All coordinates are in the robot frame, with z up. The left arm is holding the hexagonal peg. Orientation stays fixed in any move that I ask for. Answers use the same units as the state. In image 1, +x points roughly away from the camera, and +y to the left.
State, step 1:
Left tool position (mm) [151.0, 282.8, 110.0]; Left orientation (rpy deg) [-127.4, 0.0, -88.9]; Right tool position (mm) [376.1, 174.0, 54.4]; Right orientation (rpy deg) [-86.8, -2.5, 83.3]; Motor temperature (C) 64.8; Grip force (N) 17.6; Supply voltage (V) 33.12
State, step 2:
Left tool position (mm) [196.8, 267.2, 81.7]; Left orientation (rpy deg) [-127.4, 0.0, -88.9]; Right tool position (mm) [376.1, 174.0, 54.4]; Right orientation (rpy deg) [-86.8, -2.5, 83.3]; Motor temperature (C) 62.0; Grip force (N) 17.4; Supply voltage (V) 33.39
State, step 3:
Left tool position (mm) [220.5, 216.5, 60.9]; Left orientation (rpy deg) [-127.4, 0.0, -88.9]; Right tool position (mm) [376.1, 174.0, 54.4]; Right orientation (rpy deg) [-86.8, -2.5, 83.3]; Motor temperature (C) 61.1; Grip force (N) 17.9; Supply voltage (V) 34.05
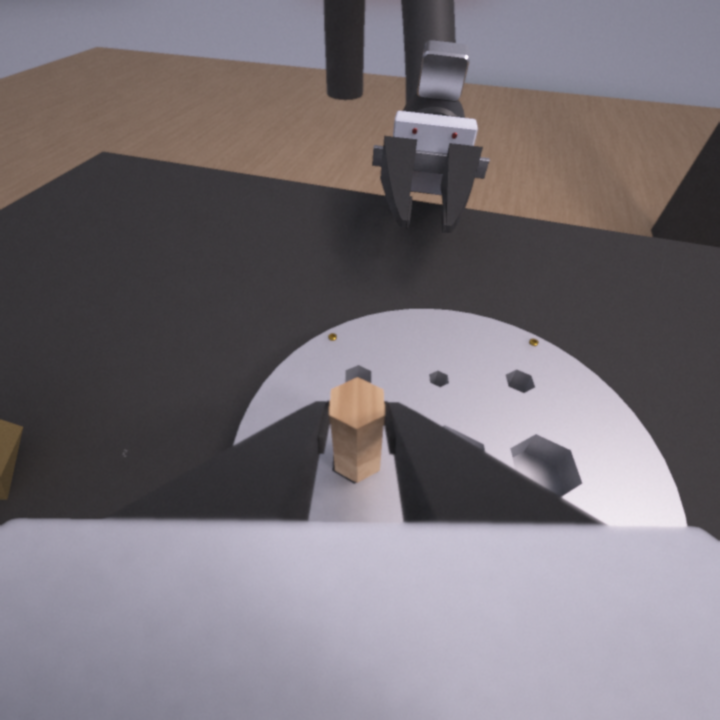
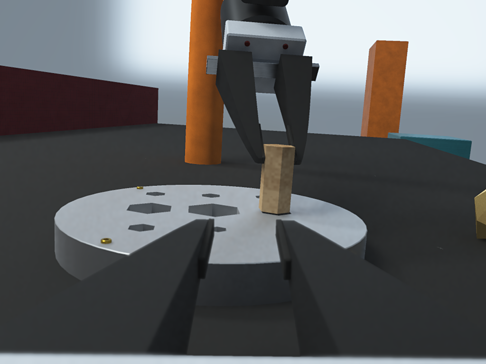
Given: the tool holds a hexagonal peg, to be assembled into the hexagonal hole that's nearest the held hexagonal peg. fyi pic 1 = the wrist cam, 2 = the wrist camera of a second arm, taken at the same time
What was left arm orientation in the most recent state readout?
[-127.4, 0.0, -88.9]
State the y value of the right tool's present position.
174.0 mm
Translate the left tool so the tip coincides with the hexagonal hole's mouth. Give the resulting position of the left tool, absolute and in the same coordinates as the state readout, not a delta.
[220.6, 217.8, 59.7]
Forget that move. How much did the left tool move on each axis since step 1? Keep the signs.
[69.5, -66.3, -49.1]
